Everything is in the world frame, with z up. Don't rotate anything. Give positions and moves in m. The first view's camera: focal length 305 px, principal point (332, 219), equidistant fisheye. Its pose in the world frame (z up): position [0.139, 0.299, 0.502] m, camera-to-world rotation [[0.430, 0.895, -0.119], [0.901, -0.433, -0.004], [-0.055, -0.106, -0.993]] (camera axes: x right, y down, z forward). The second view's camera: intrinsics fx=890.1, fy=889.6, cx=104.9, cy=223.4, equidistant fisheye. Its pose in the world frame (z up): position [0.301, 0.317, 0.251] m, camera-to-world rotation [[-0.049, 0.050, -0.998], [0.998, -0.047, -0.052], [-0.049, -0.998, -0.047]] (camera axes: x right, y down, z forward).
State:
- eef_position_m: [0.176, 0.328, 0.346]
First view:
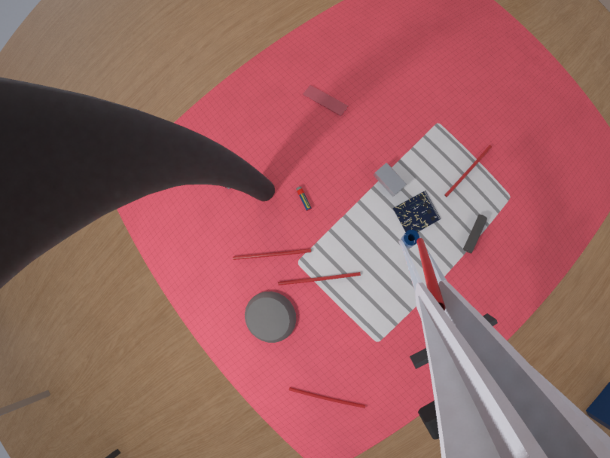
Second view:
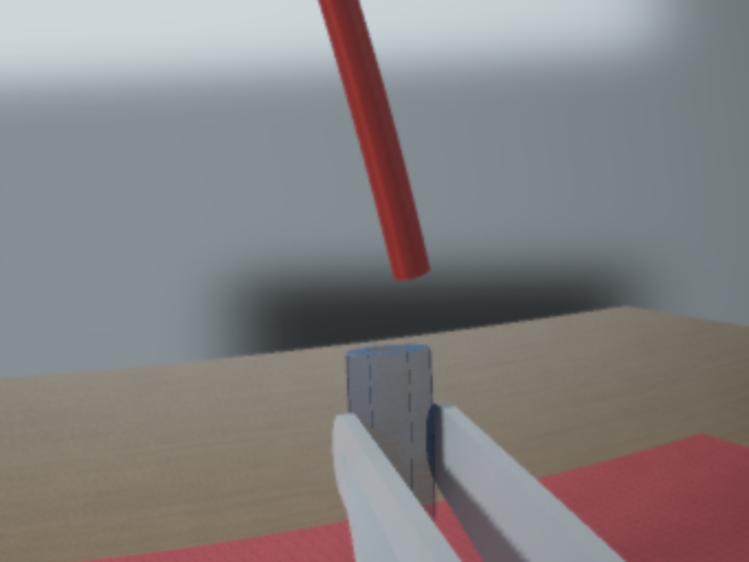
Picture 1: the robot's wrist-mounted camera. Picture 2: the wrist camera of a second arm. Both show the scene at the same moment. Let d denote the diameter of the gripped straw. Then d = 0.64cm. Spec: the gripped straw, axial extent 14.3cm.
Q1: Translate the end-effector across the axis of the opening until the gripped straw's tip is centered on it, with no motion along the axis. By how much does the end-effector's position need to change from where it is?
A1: [-0.007, -0.003, -0.001]
